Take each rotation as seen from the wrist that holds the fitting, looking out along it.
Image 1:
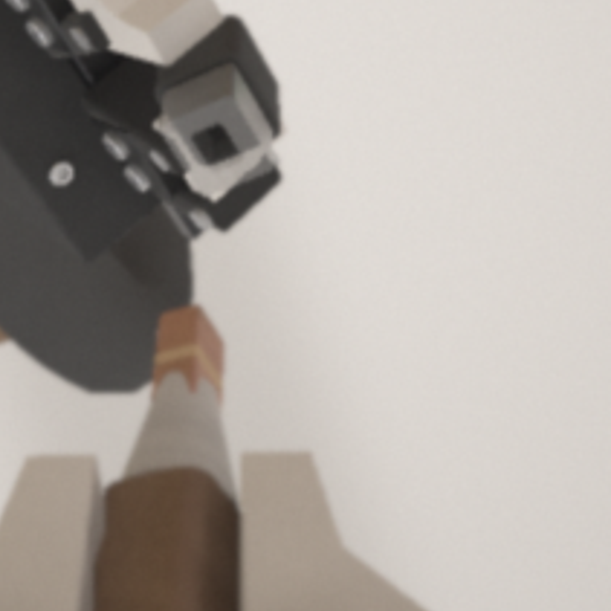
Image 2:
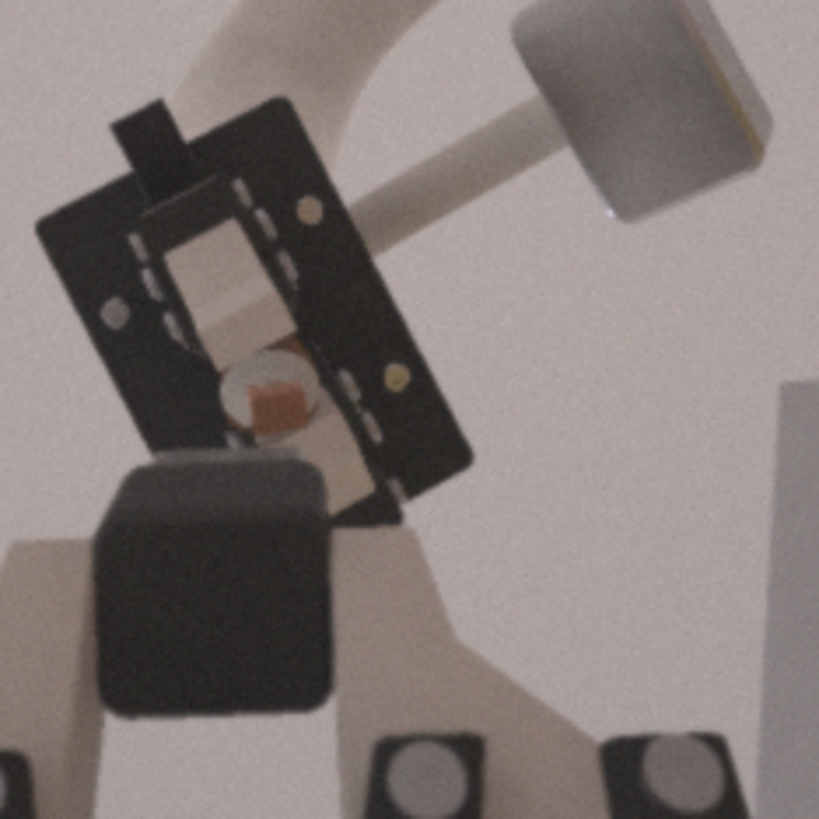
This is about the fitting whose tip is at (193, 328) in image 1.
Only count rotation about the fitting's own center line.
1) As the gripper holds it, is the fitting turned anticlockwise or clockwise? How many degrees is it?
22° anticlockwise
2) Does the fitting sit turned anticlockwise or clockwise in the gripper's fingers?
anticlockwise
